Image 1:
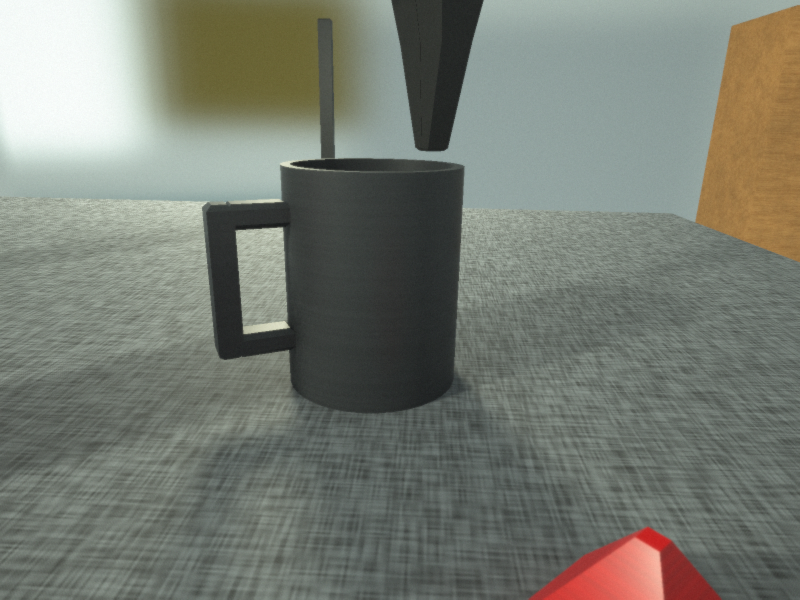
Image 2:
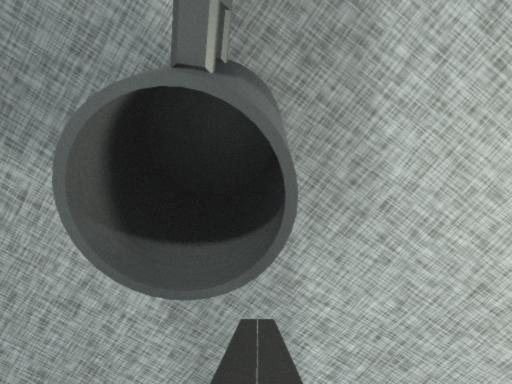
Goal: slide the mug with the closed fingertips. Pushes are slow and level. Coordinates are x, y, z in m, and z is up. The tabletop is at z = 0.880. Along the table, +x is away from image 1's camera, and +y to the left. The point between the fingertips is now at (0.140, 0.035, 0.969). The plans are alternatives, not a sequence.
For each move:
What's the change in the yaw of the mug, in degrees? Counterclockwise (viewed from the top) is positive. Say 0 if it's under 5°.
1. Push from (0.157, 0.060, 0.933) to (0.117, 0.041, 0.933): -31
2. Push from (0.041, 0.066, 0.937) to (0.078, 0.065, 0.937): 0
